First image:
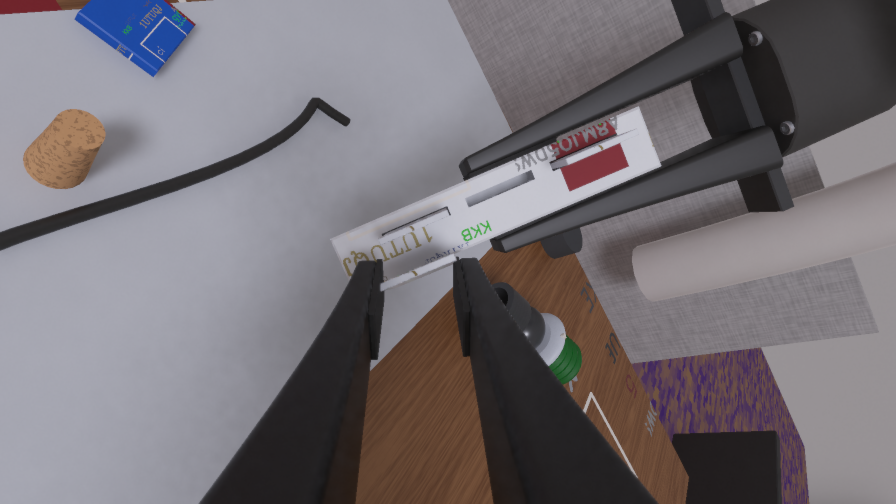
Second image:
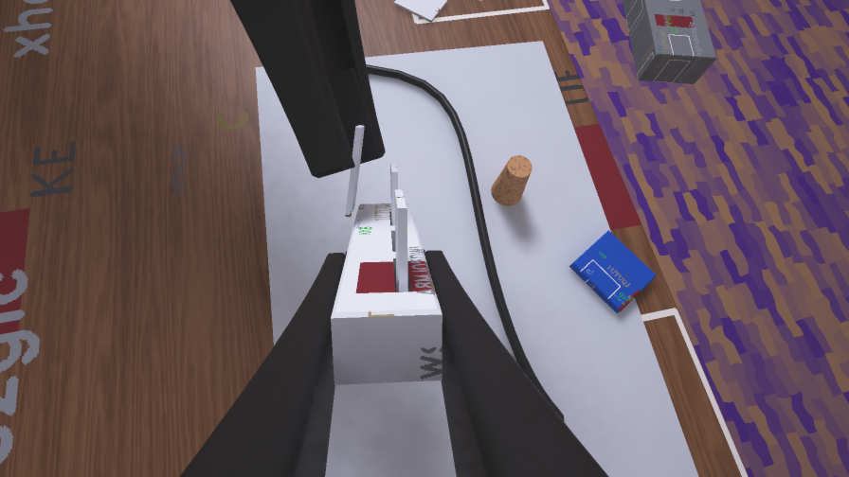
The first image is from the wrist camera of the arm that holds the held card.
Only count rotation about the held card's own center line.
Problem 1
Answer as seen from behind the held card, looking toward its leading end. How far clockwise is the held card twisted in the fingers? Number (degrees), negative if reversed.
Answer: -20.8
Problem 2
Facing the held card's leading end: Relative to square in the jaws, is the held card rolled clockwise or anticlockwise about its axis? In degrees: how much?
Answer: 20.8° clockwise
